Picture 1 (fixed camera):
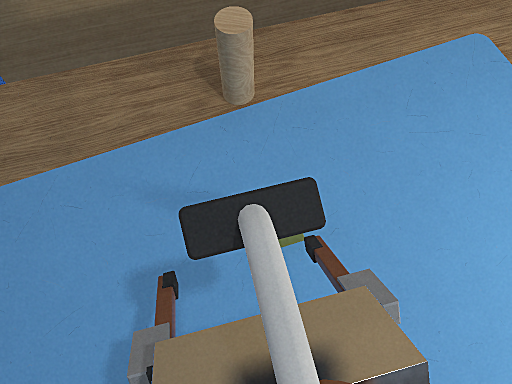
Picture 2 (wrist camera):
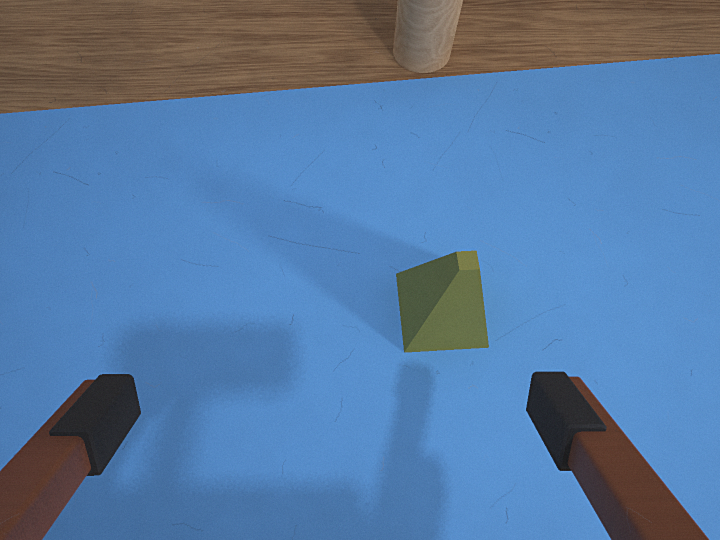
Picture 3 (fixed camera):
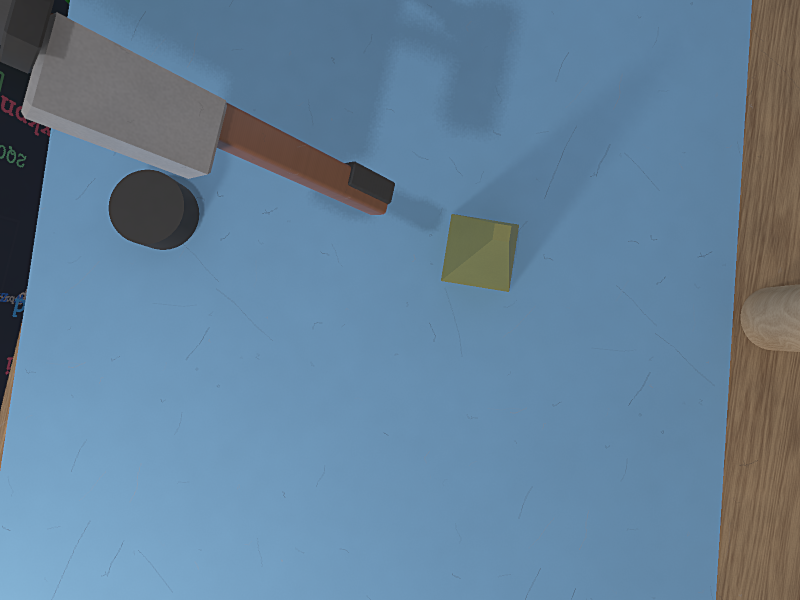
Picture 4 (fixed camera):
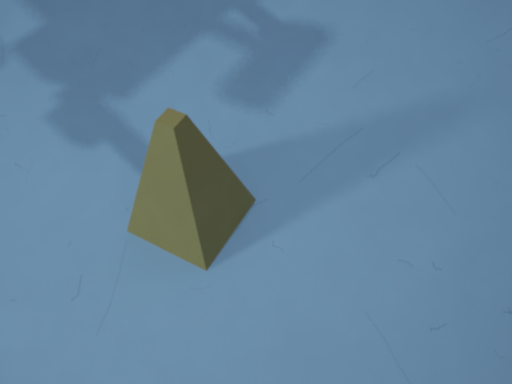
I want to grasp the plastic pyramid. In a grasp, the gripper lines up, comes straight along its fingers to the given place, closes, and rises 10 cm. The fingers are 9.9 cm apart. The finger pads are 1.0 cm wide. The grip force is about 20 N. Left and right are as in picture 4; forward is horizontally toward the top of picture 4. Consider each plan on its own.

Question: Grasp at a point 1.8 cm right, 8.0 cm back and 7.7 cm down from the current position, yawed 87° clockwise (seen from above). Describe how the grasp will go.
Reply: It's held firmly, and lifts cleanly.

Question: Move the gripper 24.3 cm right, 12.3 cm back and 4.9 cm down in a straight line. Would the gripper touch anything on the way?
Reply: Yes

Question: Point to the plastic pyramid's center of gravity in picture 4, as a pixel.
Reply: [187, 190]

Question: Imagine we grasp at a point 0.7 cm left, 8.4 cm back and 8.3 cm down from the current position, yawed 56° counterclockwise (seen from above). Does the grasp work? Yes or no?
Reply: No

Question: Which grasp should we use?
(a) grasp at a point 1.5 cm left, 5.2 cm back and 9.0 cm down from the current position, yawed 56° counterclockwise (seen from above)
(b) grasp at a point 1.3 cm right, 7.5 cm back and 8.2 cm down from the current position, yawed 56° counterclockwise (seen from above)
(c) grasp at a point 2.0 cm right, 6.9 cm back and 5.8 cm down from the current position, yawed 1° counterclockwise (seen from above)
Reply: (c)

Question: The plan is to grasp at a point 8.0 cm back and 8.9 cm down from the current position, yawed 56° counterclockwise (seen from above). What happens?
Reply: It slips out as the fingers close.

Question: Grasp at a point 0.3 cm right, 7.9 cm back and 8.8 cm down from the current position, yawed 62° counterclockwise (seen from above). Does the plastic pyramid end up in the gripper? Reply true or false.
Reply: false

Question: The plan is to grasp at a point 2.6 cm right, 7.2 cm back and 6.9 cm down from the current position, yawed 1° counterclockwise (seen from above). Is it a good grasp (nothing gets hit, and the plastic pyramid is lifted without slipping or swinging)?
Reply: Yes.

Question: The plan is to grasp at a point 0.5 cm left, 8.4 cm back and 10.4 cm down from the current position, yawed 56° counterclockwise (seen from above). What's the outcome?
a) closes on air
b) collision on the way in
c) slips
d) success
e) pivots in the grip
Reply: b
